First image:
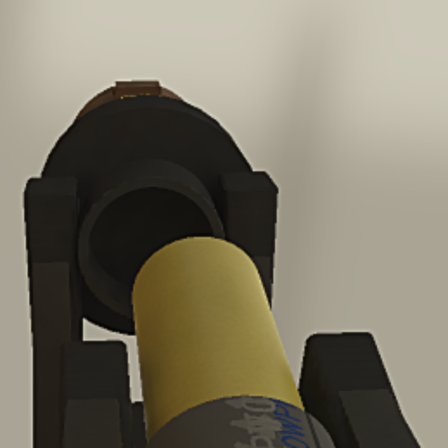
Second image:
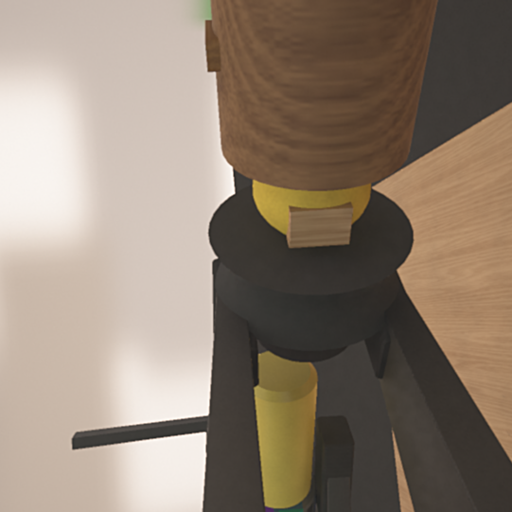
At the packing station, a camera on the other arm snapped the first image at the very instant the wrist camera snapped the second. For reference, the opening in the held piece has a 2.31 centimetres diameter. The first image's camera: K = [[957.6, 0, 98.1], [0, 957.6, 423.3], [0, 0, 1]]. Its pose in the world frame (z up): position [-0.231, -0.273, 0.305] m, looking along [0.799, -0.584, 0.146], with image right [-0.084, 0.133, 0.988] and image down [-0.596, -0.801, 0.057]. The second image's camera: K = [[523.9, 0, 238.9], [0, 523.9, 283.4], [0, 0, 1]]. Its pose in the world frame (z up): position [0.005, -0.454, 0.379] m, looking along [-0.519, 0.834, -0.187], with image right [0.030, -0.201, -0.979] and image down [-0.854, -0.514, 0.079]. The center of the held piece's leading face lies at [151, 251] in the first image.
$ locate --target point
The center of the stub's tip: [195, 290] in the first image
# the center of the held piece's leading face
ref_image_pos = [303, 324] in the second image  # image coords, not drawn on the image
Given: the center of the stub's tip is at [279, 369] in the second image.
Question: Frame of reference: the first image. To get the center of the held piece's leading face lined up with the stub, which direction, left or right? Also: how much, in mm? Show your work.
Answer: Leading end at [151, 251], stub at [195, 290]
Gap along the axis ≈ 15.6 mm
Pushed straight on, it lands at [157, 292]
Its miss has a component of 37.5 px left
Scale that way ≈ 6.01 px/mm
Offset = 37.5 / 6.01 = 6.2 mm
Answer: 6.2 mm right
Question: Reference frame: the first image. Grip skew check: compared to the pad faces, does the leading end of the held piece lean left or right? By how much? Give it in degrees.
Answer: 0°
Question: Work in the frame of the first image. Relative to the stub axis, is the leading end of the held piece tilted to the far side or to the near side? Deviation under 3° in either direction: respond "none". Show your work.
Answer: Leading end at [151, 251]
50 mm back along its center line: [140, 186]
If it were straight, that would be at [136, 150]
The difference has a component of 35.0 px to the far side
At about 4.26 px/mm, that's 35.0 / 4.26 = 8.2 mm
Its back end leans asin(8.2 / 50) = 9° that way, so its leading end points to the near side
Answer: Near side
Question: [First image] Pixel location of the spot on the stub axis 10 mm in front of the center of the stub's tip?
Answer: [189, 263]
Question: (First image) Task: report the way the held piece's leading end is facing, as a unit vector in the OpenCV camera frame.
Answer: [0.00, 0.45, -0.89]
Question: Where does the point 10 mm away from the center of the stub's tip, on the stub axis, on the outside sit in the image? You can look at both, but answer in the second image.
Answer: [279, 341]
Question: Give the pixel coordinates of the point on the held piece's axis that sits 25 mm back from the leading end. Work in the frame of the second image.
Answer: [307, 248]
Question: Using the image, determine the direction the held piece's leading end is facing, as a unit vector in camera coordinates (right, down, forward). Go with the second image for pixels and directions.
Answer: [0.04, 0.75, 0.66]
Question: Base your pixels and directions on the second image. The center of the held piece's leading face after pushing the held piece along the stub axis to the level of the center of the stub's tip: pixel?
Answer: [301, 369]
